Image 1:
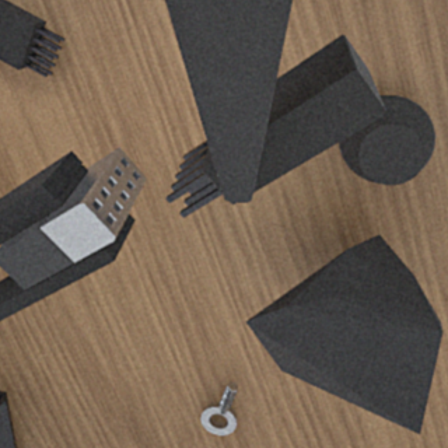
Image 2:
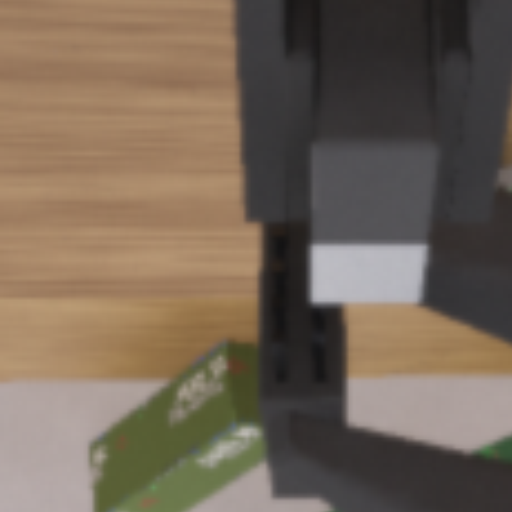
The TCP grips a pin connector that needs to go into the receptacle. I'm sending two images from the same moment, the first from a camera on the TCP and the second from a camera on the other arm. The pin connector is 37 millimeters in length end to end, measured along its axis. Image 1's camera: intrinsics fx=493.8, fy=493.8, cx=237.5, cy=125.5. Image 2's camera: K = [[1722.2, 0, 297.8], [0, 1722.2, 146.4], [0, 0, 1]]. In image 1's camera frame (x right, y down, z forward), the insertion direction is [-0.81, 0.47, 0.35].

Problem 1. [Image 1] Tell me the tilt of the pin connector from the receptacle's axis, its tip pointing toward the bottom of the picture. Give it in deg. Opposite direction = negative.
+3
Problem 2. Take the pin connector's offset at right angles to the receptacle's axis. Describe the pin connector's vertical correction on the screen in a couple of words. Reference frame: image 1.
Move it up
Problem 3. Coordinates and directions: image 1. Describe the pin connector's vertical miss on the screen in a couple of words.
Too far down
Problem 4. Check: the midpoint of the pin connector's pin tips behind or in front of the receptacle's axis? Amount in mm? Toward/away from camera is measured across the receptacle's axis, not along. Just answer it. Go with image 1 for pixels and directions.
Behind, 2 mm
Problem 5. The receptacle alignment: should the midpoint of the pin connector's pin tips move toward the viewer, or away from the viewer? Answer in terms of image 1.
Toward
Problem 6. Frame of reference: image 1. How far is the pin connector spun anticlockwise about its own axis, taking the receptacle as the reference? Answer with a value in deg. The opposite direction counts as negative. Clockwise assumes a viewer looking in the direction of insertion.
0
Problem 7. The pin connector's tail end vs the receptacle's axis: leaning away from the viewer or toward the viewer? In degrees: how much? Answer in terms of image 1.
Away, 1 deg
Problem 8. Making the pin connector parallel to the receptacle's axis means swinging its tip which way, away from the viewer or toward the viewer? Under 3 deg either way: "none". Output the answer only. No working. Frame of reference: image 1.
none
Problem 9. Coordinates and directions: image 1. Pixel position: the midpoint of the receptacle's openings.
(118, 189)
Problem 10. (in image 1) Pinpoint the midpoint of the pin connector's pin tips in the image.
(183, 184)
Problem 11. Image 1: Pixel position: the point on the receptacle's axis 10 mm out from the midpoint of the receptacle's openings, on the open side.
(159, 164)
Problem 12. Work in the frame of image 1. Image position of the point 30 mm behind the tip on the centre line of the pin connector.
(326, 93)
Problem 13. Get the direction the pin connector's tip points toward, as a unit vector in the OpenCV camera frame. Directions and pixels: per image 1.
[-0.79, 0.52, 0.33]
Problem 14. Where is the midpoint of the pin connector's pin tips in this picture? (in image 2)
(297, 264)
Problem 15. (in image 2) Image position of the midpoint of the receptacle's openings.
(362, 202)
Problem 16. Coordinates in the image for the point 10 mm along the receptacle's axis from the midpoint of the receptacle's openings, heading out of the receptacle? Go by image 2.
(359, 259)
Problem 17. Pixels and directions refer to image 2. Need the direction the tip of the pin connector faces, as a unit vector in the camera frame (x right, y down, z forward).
[-0.04, -0.50, -0.86]
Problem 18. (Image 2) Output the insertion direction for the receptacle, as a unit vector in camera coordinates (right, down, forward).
[0.00, -0.53, -0.85]
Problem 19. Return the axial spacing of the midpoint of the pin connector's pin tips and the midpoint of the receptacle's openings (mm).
11 mm
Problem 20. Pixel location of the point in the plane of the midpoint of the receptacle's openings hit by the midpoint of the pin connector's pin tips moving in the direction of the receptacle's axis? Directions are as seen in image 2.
(297, 201)
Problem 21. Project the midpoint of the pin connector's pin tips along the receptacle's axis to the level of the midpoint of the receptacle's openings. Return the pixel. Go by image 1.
(137, 210)
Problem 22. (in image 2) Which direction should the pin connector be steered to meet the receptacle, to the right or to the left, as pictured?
It should be steered to the right.
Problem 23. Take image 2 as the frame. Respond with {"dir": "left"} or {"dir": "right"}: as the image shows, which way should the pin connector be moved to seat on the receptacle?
{"dir": "right"}
